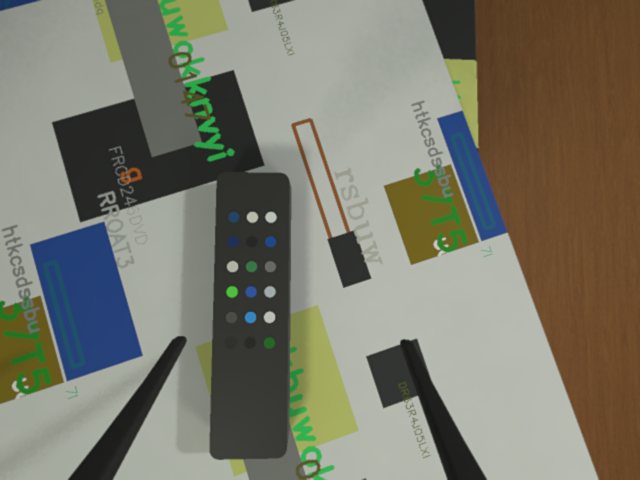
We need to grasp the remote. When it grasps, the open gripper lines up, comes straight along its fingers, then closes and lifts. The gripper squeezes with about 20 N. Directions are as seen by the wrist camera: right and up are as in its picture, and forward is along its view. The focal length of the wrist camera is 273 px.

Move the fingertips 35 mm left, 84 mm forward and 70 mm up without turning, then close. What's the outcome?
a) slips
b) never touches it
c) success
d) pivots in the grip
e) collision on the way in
c

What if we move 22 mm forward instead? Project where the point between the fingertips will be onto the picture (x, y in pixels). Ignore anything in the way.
[298, 323]

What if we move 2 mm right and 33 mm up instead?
[300, 257]
